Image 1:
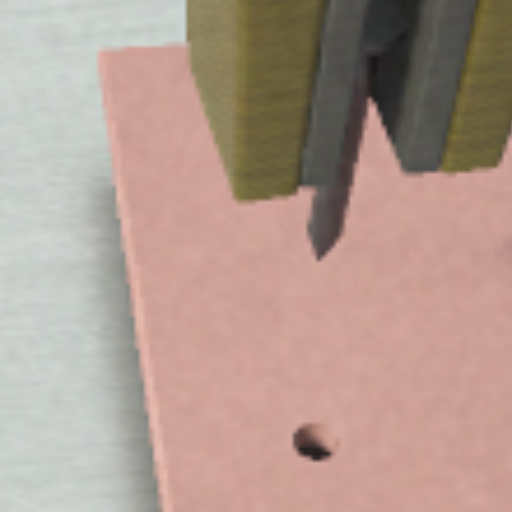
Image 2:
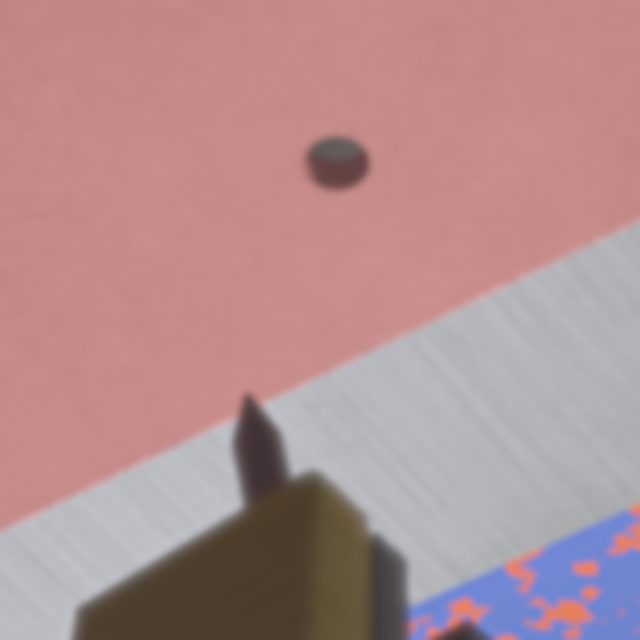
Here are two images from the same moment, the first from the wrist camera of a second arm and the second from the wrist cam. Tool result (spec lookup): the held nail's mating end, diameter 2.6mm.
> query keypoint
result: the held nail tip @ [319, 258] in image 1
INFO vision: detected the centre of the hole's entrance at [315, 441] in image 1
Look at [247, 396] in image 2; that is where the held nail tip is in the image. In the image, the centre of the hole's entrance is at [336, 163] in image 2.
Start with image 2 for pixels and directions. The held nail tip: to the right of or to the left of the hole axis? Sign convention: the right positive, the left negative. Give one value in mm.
-4.4

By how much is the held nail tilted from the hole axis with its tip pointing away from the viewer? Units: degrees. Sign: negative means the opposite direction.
3

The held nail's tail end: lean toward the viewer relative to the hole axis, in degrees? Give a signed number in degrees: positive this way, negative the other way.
3

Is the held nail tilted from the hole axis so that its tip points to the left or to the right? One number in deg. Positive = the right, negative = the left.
-8

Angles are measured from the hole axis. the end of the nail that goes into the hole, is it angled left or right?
left

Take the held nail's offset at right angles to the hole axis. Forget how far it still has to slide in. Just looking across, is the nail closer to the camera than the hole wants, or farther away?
farther away

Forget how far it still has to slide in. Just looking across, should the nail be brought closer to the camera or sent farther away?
closer
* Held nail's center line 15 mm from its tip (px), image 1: [342, 140]
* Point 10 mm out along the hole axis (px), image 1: [331, 361]
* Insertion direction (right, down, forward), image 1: [0.03, 0.63, 0.78]
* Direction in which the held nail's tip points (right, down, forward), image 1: [0.05, 0.50, 0.86]
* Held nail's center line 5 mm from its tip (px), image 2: [260, 457]
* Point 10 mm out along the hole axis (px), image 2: [337, 278]
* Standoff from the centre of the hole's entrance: 15.1 mm
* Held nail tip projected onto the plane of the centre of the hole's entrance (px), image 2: [252, 216]
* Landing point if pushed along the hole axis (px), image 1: [297, 384]

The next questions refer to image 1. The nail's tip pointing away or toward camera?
away
